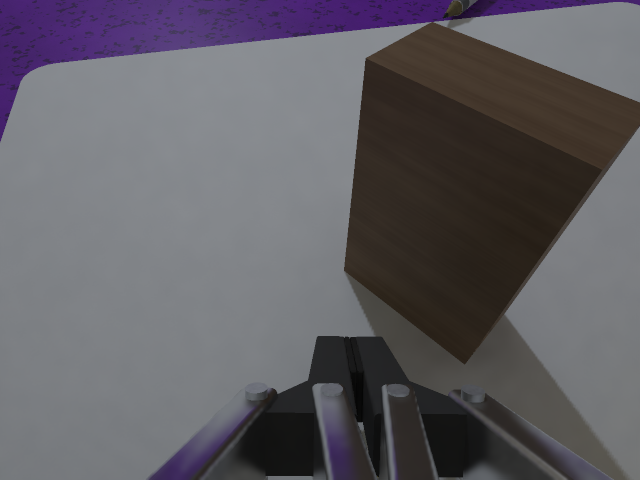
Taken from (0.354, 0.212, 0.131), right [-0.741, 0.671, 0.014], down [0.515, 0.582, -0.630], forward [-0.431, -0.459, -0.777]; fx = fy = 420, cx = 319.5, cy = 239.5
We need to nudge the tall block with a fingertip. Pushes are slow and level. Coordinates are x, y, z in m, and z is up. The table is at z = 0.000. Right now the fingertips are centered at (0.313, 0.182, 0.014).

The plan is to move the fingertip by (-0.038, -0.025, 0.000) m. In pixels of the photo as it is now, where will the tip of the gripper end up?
(375, 242)

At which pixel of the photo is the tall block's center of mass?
(450, 214)

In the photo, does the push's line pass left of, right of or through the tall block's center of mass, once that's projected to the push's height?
Left of it

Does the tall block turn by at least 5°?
Yes.

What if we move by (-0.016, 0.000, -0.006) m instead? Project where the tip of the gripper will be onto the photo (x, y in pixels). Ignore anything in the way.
(382, 335)
